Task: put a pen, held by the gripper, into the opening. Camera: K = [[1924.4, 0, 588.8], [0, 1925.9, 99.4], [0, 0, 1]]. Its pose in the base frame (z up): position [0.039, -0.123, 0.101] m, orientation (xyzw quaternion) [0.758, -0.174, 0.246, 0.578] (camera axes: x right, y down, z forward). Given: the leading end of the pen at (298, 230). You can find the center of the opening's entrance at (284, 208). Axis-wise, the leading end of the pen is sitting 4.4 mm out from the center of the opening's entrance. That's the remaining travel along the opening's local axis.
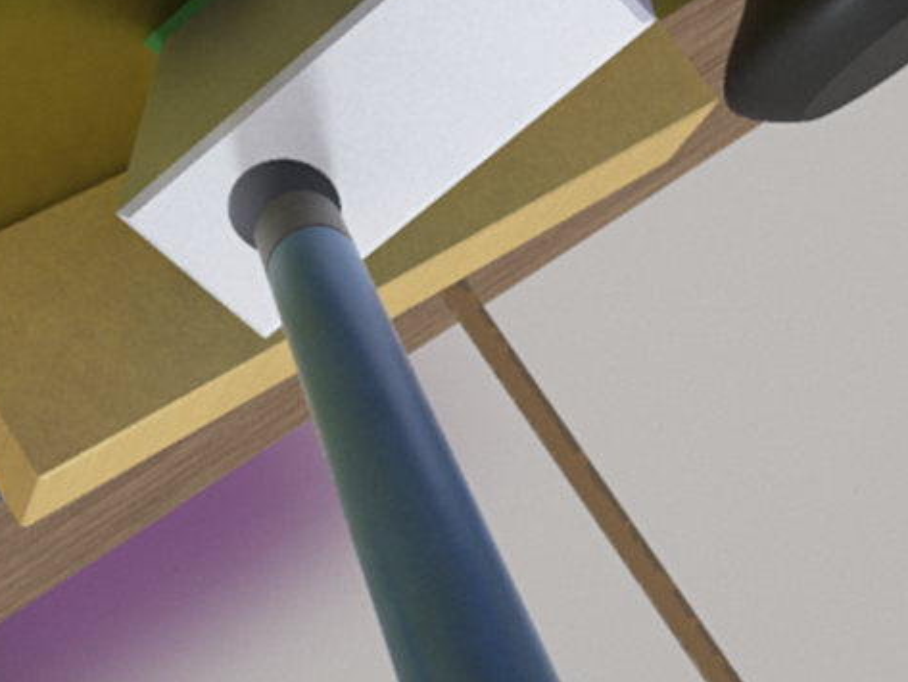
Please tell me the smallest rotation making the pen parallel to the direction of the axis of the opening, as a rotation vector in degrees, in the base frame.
[5, -8, 12]
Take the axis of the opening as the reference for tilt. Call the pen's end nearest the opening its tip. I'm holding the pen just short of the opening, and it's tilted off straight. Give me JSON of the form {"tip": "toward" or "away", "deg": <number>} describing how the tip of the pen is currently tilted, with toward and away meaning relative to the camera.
{"tip": "away", "deg": 13}
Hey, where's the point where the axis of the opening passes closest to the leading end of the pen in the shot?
(282, 227)
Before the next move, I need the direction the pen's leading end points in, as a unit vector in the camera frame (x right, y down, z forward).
[-0.27, -0.26, 0.93]
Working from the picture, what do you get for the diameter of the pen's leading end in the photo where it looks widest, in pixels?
73 px
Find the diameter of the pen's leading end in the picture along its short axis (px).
68 px
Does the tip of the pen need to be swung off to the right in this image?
Yes.
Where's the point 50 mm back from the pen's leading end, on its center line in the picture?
(366, 401)
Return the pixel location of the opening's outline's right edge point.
(341, 214)
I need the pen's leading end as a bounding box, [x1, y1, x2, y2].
[262, 196, 334, 264]
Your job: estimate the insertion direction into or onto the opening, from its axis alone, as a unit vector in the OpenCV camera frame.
[-0.08, -0.45, 0.89]
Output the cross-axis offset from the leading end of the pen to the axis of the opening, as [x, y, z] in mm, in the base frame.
[-1.4, 0.5, -1.4]
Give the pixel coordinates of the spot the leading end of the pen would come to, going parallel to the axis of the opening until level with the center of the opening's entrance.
(300, 212)
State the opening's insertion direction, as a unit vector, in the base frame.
[0.33, -0.73, -0.59]
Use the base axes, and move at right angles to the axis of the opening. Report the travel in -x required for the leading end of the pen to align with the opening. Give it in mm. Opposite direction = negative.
1
